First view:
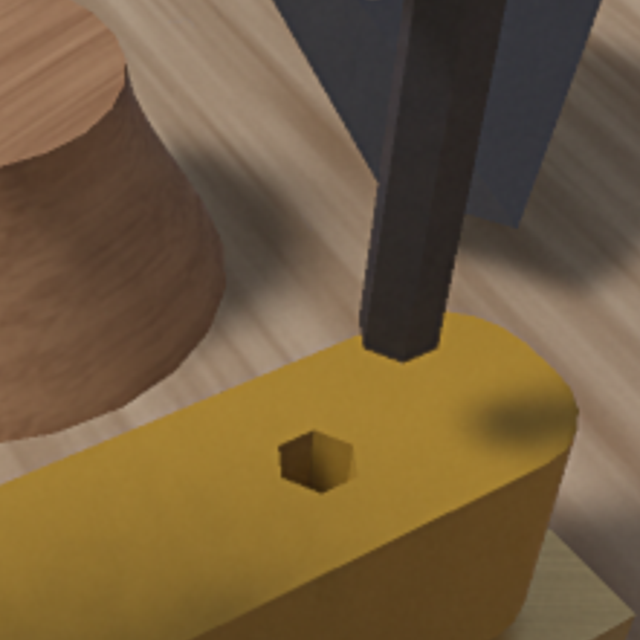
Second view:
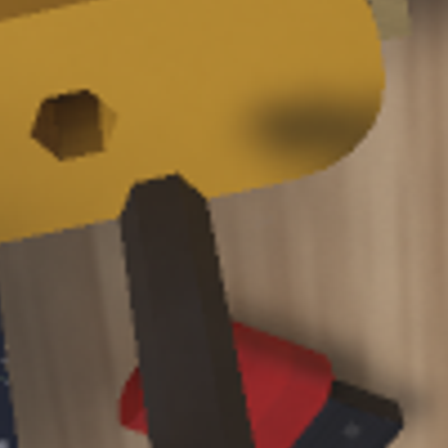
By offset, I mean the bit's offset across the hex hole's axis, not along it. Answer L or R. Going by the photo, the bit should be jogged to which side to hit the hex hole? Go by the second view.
L
